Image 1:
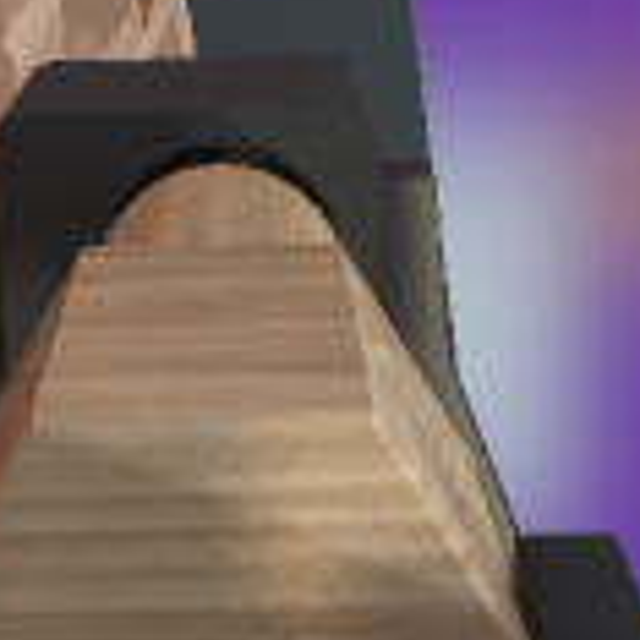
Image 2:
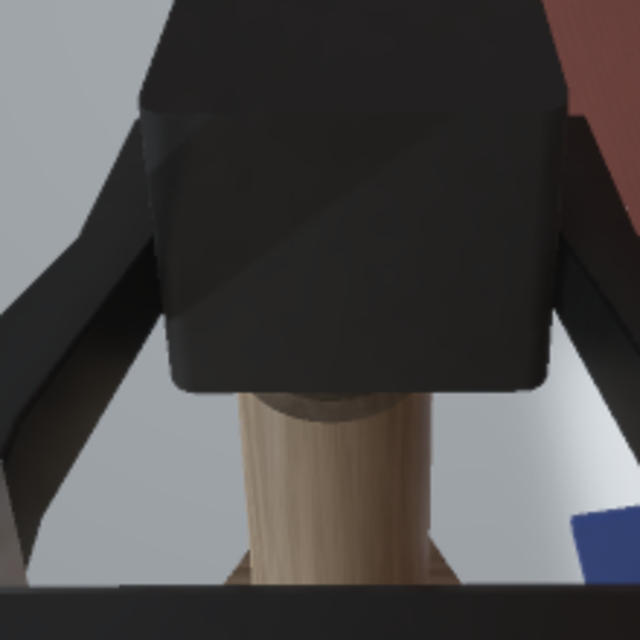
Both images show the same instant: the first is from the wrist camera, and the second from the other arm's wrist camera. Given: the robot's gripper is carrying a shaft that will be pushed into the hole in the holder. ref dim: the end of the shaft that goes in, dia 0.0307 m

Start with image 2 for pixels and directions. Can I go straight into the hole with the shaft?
Yes. It's lined up and straight, so slide it straight in.
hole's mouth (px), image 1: [221, 259]
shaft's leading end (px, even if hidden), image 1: [221, 281]
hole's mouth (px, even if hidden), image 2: [332, 275]
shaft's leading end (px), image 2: [334, 331]
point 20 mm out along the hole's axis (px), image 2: [336, 375]
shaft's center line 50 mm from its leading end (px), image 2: [340, 552]
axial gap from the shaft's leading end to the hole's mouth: 10.9 mm
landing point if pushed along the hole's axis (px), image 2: [332, 276]
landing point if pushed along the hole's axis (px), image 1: [222, 259]
